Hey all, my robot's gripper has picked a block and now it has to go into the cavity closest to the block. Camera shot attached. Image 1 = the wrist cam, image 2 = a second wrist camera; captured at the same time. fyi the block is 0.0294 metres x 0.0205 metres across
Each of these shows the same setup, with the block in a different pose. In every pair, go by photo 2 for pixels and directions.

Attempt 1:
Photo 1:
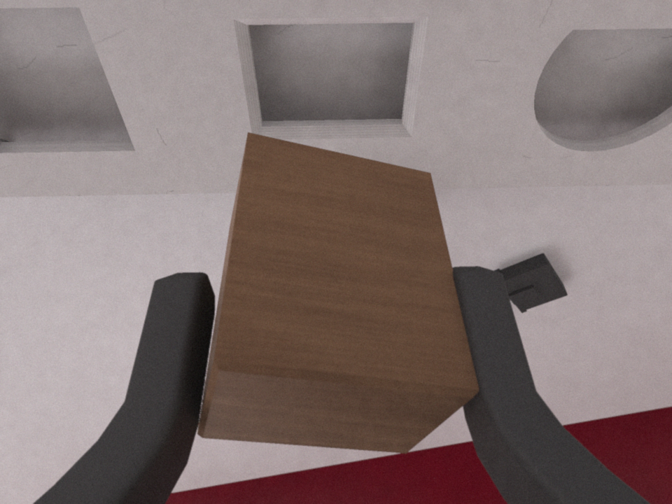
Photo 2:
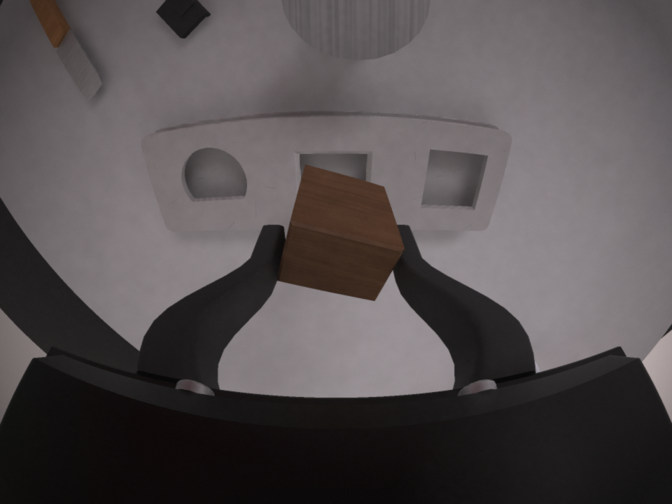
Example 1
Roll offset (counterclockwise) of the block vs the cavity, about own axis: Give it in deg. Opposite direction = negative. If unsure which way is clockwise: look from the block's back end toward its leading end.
-17
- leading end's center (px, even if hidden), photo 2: [337, 198]
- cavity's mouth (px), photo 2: [333, 177]
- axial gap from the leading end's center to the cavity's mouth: 29.0 mm

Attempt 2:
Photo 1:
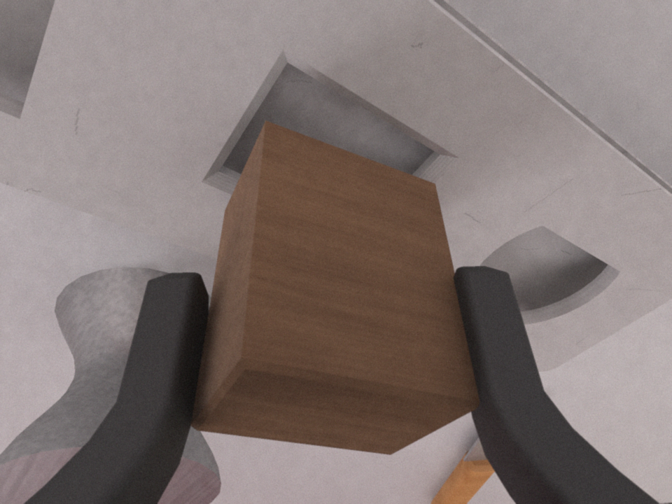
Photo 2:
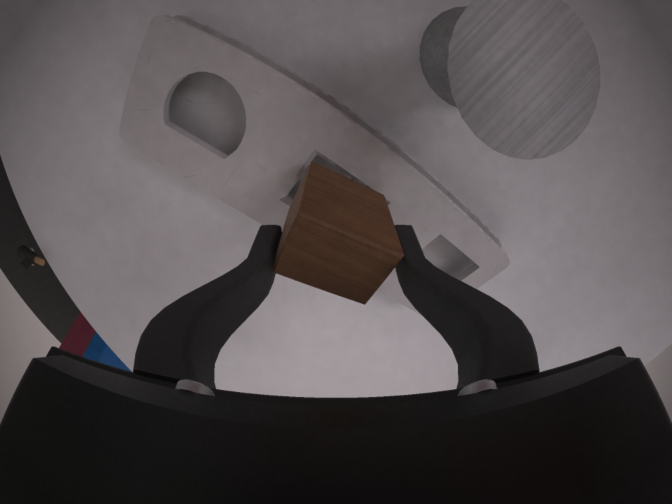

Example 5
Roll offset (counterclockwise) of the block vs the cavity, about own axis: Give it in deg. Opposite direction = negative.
9
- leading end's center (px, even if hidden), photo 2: [336, 200]
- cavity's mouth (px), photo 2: [333, 200]
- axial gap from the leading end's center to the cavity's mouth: 3.6 mm

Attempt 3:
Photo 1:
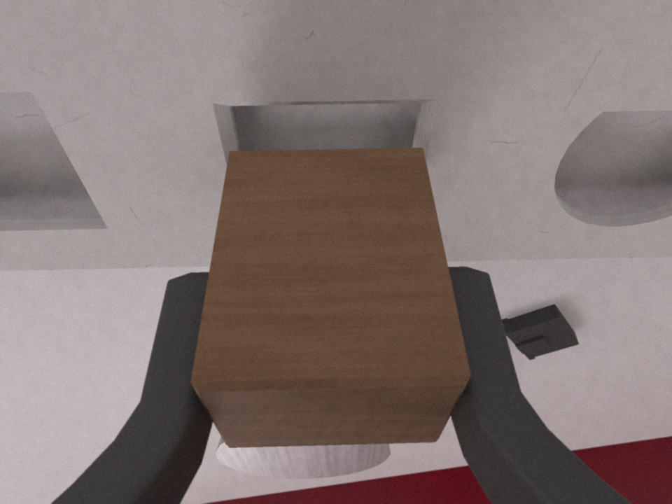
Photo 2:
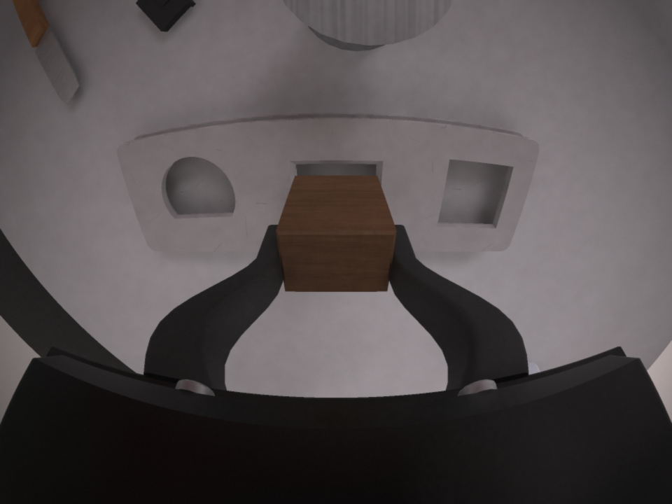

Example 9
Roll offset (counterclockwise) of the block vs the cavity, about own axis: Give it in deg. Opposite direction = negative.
0
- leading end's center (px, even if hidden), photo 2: [336, 200]
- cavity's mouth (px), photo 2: [336, 192]
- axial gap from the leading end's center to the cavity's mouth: 7.3 mm

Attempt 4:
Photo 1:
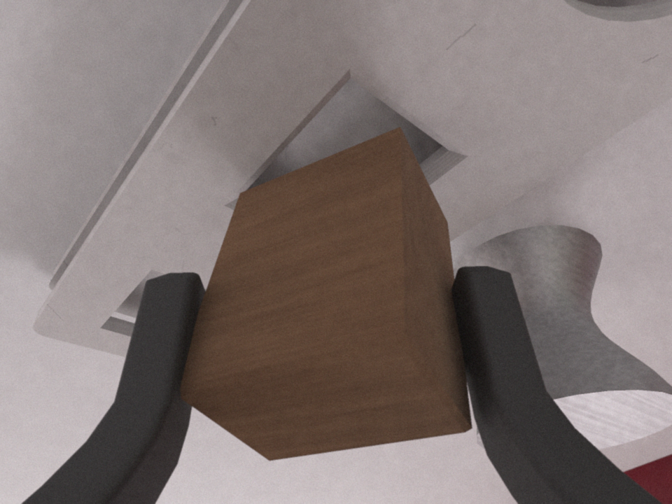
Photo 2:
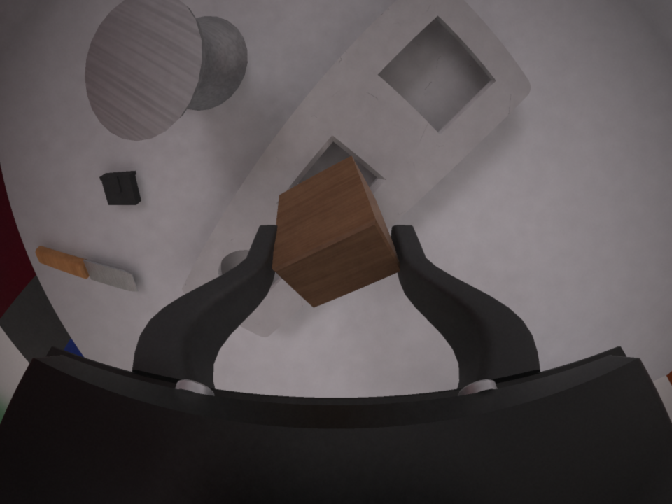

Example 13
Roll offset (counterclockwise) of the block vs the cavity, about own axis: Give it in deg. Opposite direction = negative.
-22
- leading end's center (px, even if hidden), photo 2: [328, 195]
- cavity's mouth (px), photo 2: [329, 191]
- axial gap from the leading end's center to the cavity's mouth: 5.1 mm

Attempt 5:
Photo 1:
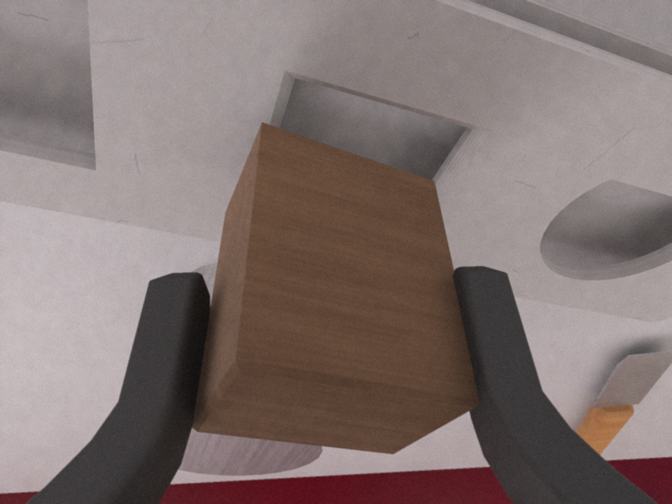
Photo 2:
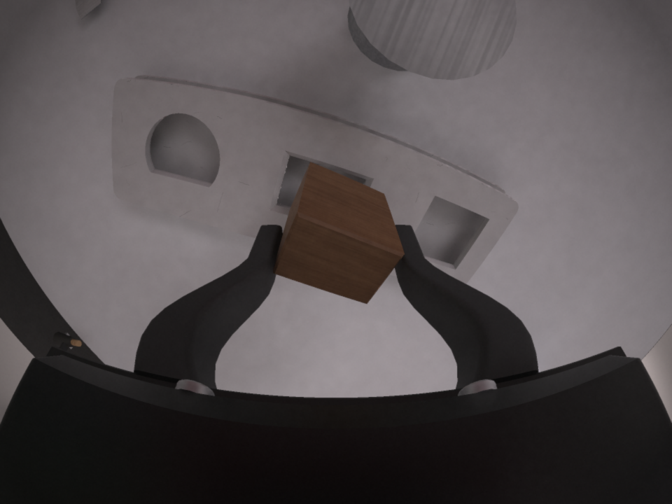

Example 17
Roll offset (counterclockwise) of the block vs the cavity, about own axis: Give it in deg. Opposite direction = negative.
-6
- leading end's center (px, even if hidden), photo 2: [336, 200]
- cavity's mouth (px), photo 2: [319, 194]
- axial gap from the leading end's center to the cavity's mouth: 6.8 mm

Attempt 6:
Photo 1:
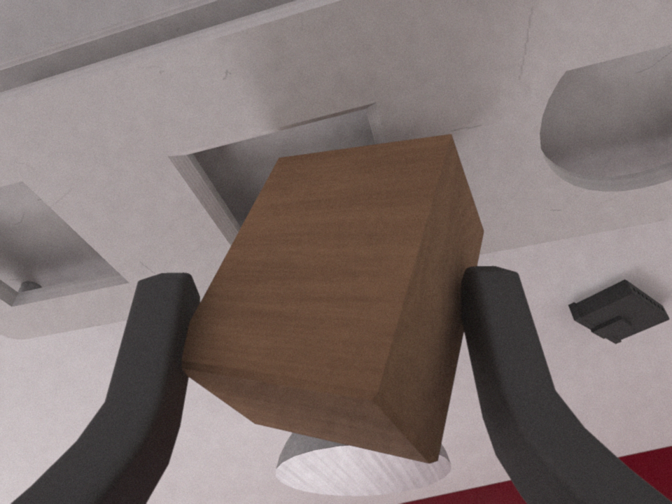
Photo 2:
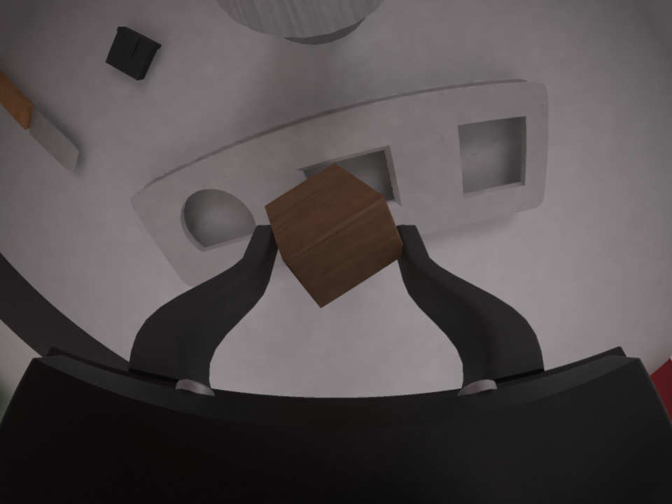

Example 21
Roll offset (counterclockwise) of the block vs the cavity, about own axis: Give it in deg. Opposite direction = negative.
9
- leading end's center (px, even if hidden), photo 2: [312, 205]
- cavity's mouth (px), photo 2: [351, 188]
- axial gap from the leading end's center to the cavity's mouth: 5.4 mm
